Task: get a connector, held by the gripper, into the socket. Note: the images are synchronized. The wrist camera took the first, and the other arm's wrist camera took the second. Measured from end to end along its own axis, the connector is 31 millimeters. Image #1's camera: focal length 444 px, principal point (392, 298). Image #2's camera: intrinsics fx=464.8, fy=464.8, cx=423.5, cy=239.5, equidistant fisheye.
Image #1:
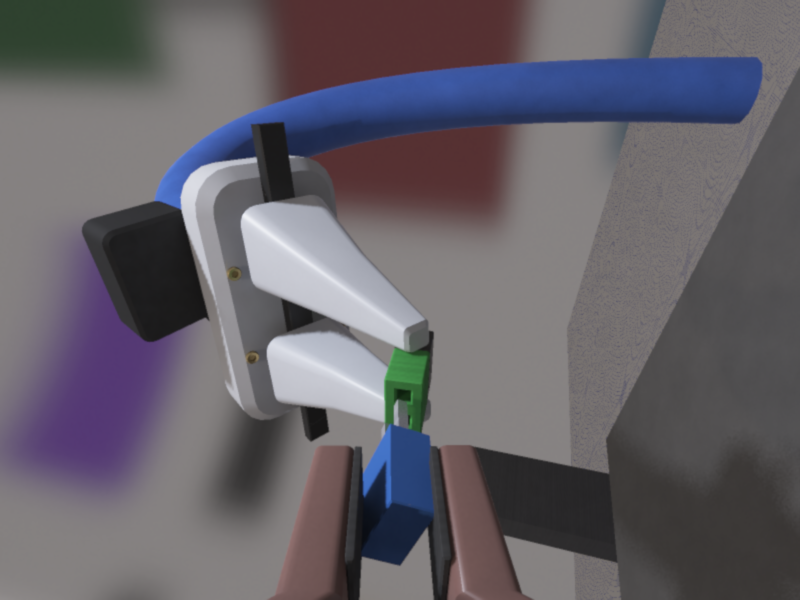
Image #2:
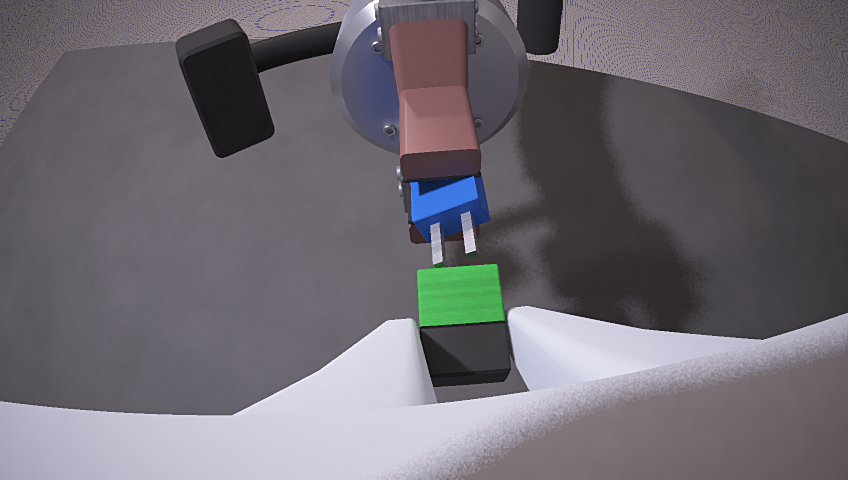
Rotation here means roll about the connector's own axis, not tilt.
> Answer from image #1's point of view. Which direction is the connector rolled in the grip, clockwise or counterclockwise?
clockwise
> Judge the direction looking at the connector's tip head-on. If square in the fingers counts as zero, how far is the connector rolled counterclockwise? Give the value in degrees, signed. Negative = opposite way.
22
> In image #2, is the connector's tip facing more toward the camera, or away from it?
toward
